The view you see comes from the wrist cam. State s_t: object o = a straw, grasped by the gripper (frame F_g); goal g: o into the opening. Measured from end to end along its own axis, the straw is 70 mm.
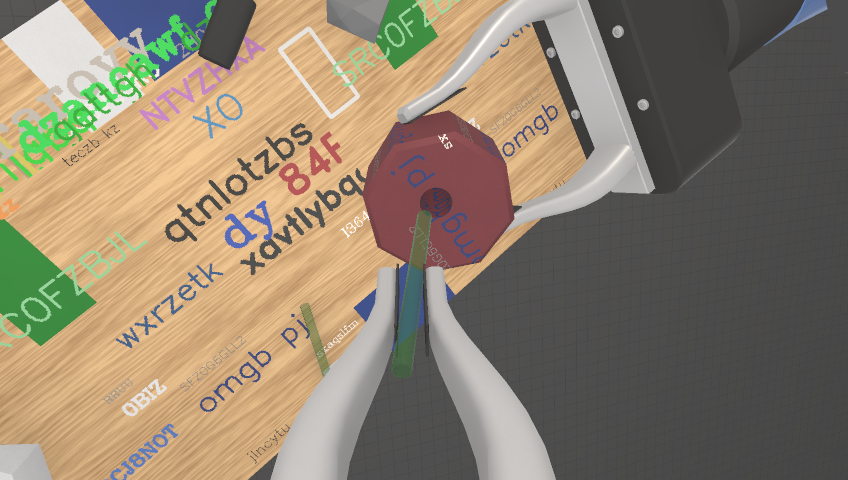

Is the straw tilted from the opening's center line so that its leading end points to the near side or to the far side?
Near side
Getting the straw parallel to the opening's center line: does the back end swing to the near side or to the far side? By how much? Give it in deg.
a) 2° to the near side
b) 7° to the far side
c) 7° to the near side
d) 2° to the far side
c
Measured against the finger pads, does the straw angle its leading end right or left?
Right
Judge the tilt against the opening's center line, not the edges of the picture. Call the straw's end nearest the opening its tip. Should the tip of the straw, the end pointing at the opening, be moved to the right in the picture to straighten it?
No
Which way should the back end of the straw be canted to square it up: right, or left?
It should be canted right.
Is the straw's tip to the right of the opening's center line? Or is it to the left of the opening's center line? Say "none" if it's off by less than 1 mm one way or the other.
Left
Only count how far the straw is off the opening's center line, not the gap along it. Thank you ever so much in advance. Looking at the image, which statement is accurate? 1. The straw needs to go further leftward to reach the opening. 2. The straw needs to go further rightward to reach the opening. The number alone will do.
2
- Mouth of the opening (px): (436, 203)
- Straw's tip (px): (424, 216)
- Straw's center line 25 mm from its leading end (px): (418, 258)
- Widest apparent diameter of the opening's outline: 33 px
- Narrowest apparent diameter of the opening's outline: 30 px
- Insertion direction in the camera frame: [-0.03, -0.45, 0.89]
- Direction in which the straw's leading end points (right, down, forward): [0.08, -0.56, 0.82]
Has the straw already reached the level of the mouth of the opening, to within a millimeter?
No
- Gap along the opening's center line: 10 mm
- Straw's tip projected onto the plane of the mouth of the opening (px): (423, 205)
